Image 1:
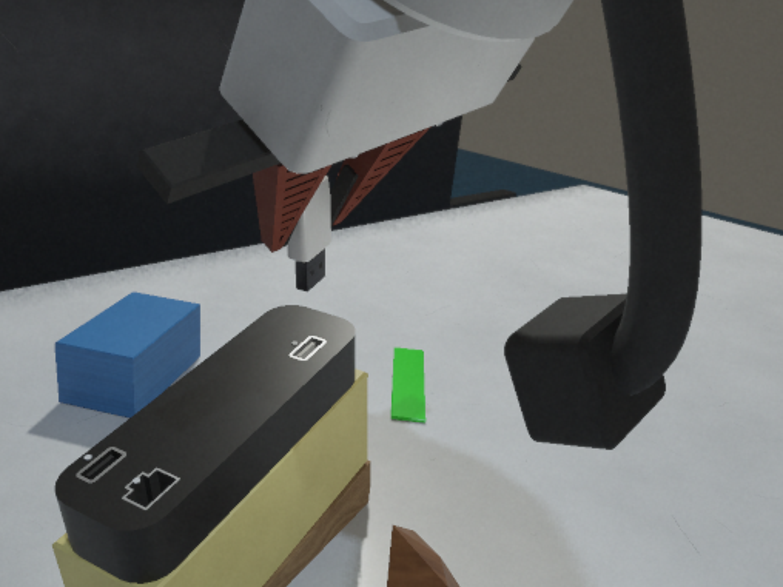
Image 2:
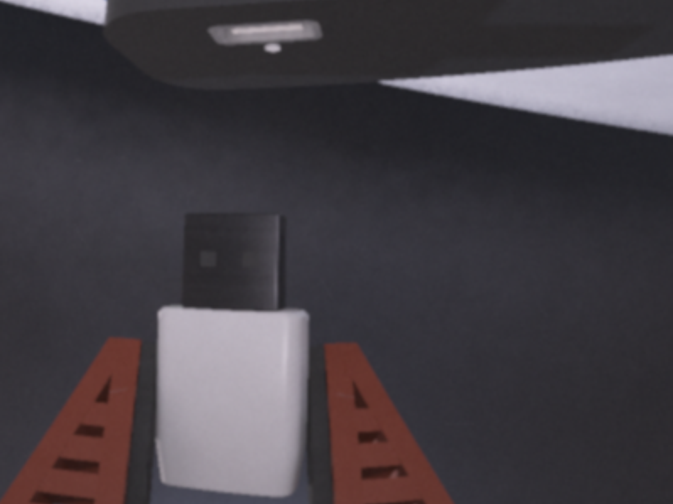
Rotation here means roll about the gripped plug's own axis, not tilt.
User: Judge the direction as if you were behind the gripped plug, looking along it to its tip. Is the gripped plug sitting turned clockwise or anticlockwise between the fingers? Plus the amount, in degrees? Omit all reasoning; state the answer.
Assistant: 16° anticlockwise
